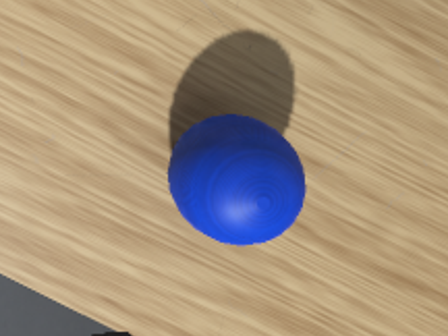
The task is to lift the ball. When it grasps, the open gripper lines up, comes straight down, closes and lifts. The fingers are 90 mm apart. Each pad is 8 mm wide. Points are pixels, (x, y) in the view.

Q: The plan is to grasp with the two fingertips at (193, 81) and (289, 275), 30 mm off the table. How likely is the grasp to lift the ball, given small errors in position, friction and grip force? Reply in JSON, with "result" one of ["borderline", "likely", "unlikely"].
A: {"result": "likely"}
